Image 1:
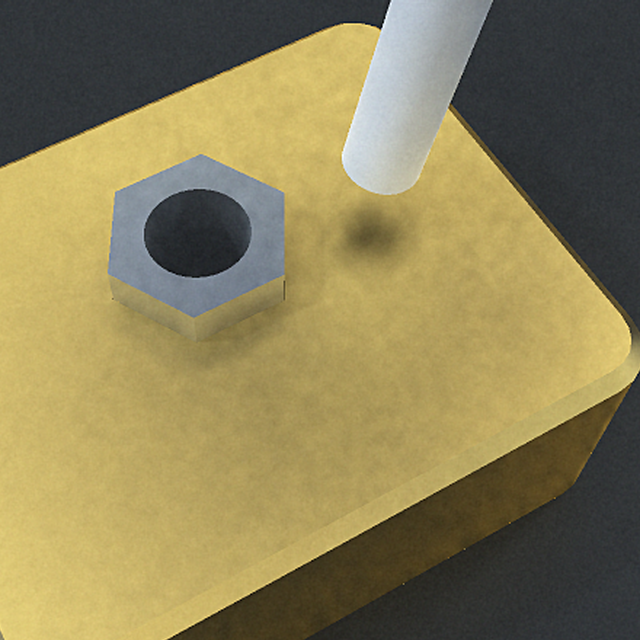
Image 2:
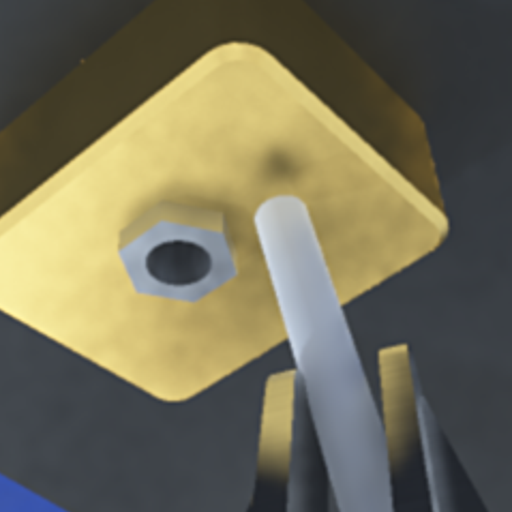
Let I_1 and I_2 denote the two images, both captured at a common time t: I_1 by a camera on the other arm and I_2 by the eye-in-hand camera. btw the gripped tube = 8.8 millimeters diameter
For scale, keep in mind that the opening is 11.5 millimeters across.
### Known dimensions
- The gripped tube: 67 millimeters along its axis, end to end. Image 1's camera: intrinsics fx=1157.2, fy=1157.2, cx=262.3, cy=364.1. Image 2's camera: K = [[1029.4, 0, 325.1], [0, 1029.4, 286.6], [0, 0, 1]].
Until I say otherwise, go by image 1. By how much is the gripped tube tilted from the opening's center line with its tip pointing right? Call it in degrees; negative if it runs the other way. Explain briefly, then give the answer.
Tip at (381, 162)
20 mm back along its center line: (431, 26)
If it were straight, that would be at (398, 26)
The difference has a component of 33.0 px right
At about 10.71 px/mm, that's 33.0 / 10.71 = 3.1 mm
Its rear end leans asin(3.1 / 20) = 9° that way, so its tip points left
Answer: -9
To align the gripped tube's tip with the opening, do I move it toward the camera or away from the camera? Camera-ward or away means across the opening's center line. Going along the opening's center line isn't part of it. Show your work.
Image 1: tip at (381, 162), opening at (197, 232)
Image 2: tip at (281, 216), opening at (178, 263)
Let g be the gap along the axis, d the offset away from image 1's camera, and s the offset to the right in image 1
s ≈ 19.6 mm
In image 1 it looks 5.7 mm out along the axis: 0.58 g + 0.81 d - 0.11 s = 5.7
In image 2 it looks -8.1 mm out along the axis: 0.72 g - 0.67 d - 0.18 s = -8.1
Solving: g = 1.6 mm, d = 8.5 mm
Answer: Toward
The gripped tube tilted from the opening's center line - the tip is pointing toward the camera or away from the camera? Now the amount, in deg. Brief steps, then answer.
Tip at (381, 162)
20 mm back along its center line: (431, 26)
If it were straight, that would be at (398, 26)
The difference has a component of 2.2 px away from the camera
At about 7.85 px/mm, that's 2.2 / 7.85 = 0.3 mm
Its rear end leans asin(0.3 / 20) = 1° that way, so its tip points toward the camera
Answer: Toward, 1°
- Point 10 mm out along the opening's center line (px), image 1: (191, 173)
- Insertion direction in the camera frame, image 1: [0.01, 0.48, 0.88]
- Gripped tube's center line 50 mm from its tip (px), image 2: (359, 459)
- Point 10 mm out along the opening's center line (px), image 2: (178, 306)
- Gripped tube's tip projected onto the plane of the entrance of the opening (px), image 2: (280, 209)
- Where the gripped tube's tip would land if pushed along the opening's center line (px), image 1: (380, 171)
